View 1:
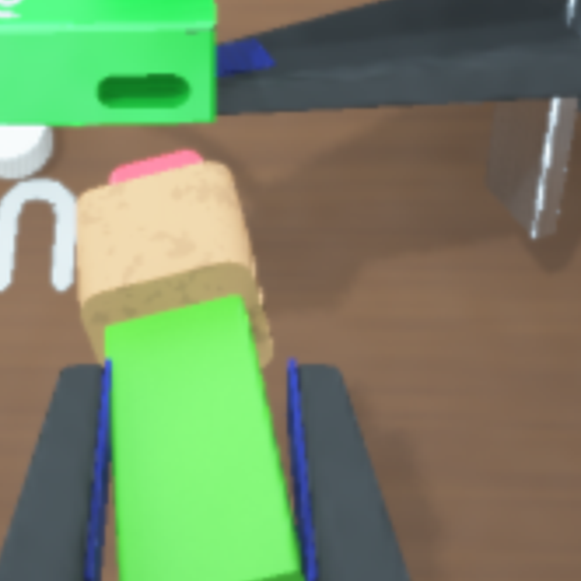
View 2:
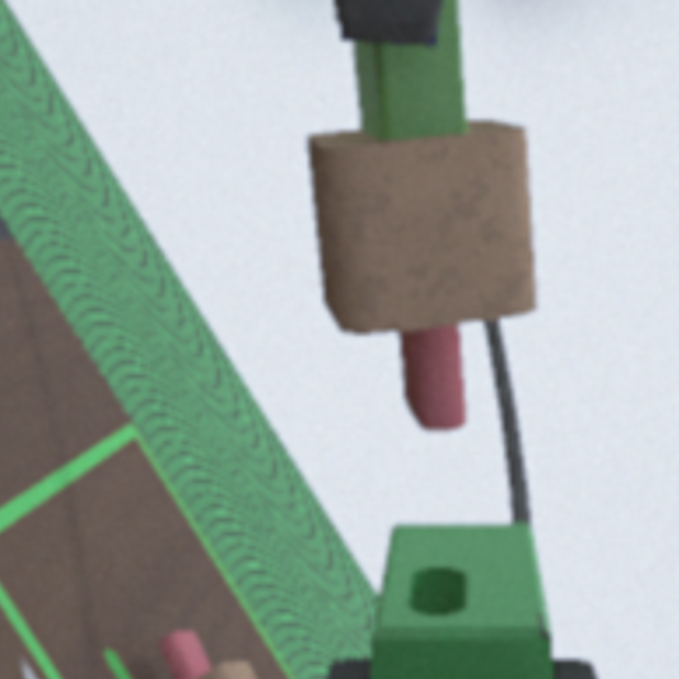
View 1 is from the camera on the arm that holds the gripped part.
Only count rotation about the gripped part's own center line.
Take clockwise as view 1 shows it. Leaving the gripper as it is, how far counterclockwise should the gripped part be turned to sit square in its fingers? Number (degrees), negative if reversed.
-12
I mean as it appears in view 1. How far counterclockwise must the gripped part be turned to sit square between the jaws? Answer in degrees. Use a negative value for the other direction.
-12
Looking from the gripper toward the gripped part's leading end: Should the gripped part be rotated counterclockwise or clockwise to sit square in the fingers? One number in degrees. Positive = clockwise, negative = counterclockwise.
12
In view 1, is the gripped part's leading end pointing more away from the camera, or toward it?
away
